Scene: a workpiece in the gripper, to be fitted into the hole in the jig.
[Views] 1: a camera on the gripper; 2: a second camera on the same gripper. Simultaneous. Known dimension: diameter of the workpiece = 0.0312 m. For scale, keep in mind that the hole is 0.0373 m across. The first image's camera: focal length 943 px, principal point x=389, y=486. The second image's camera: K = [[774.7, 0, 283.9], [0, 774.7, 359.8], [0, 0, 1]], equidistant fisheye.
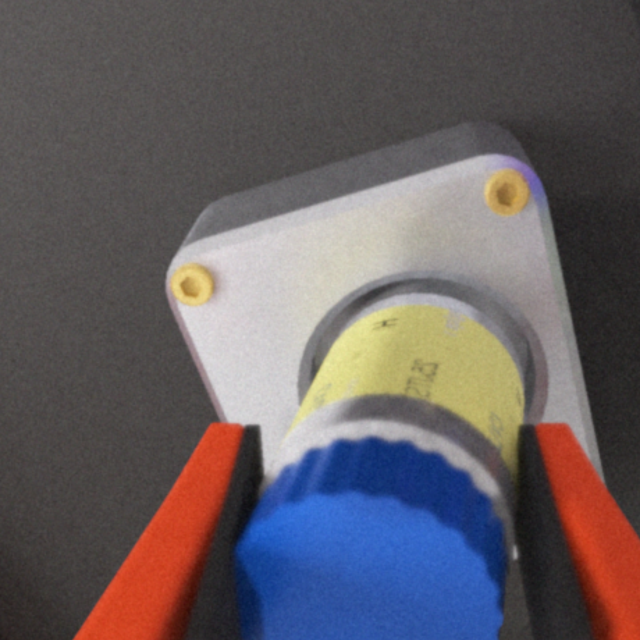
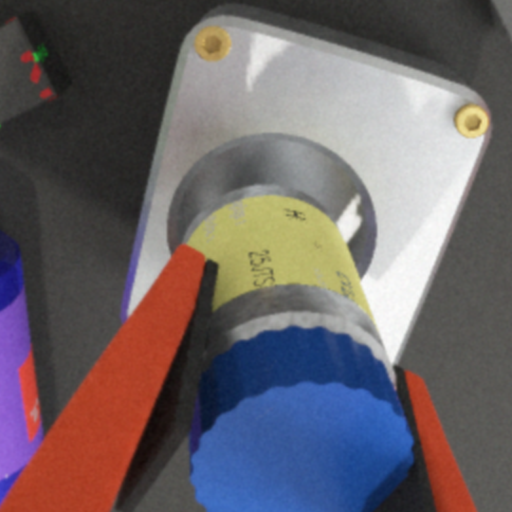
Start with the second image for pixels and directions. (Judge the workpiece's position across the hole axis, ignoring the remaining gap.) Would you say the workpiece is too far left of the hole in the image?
Yes

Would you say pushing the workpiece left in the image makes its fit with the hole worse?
Yes

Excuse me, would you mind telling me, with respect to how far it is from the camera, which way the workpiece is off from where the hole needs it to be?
Too far from the camera

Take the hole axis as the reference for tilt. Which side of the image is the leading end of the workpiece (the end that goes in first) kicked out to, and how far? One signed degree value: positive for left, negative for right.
7°

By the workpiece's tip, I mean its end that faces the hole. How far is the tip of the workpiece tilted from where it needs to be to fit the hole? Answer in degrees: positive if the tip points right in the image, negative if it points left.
-7°

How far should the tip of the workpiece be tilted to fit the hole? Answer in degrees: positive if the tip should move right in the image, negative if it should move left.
+7°

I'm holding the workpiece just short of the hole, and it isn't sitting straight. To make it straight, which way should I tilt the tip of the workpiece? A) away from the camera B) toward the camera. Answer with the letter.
A
